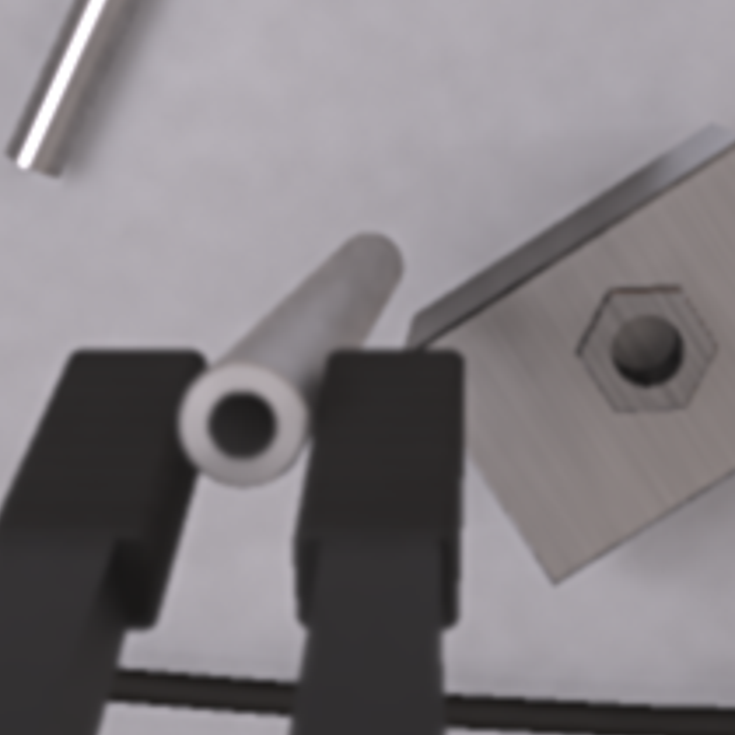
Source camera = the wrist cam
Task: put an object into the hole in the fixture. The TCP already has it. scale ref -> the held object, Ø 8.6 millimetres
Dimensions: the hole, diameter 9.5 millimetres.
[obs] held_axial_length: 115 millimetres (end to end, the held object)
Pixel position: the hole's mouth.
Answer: [647, 351]
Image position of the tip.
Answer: [369, 266]
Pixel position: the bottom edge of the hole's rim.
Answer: [647, 387]
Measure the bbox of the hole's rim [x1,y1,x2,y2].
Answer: [610, 314, 684, 387]
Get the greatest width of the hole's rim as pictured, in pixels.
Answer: 74
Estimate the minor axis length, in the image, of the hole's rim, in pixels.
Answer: 73
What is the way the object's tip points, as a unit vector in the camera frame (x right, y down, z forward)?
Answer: [0.01, -0.13, 0.99]
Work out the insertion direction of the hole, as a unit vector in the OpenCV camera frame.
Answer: [0.00, -0.15, 0.99]
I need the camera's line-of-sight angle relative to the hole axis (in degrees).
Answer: 10
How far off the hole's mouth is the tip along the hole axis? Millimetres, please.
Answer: Can't tell exactly from nearly end-on: about 0 to 23 mm. A look from the side would settle it.
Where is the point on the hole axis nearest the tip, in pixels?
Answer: [650, 356]
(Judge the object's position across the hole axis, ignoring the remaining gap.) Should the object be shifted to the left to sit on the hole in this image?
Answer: No
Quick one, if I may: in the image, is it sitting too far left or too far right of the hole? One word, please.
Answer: left
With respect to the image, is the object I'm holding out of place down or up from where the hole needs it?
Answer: up
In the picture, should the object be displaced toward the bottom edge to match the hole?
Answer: Yes
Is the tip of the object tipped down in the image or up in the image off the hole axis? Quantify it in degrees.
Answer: 1 deg down
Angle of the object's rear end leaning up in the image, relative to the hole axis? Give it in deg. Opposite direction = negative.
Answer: 1
